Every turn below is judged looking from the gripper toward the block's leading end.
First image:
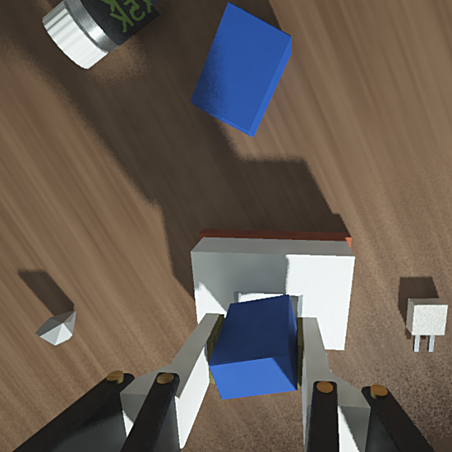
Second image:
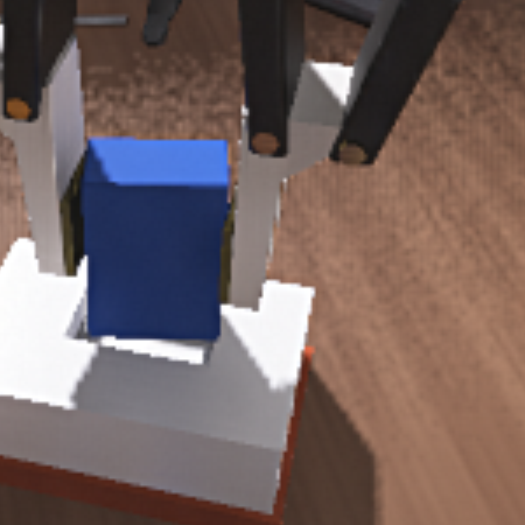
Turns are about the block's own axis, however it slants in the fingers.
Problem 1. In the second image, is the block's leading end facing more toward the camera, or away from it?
away
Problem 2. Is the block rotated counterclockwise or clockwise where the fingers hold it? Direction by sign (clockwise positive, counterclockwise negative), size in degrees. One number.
-13
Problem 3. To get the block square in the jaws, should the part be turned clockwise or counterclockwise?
clockwise
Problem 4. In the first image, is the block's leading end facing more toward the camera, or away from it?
away
